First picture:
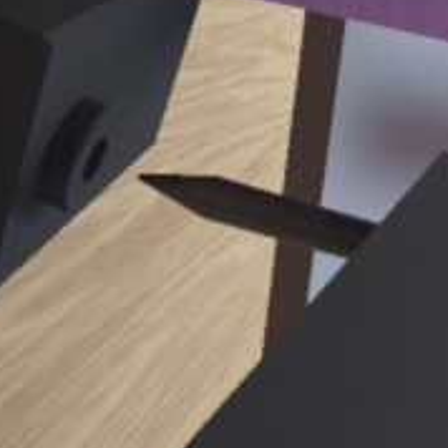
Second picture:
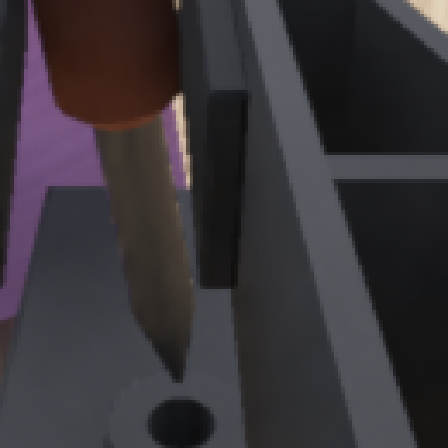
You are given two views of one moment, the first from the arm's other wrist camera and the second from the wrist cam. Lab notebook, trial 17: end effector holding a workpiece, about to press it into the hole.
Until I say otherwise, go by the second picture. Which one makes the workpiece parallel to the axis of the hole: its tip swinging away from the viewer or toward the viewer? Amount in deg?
1° away
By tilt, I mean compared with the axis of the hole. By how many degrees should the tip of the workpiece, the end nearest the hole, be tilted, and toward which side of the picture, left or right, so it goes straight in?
7° to the left
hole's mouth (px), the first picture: x=94, y=160
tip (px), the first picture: x=138, y=176
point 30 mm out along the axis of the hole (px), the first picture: x=334, y=255
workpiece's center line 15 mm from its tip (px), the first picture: x=263, y=212
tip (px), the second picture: x=178, y=379
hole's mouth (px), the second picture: x=181, y=423
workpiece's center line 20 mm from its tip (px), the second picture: x=142, y=198
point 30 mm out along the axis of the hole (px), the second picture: x=169, y=152
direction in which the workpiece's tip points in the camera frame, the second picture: [0.17, 0.88, 0.44]
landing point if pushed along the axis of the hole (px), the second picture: x=180, y=422
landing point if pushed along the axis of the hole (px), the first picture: x=95, y=159
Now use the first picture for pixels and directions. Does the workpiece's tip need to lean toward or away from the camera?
It needs to lean toward the camera.
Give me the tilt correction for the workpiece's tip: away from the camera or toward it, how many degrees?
Toward the camera, 3°
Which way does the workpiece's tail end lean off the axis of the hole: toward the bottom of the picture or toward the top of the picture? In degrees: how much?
6° up
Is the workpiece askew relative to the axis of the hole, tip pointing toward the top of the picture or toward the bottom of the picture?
down
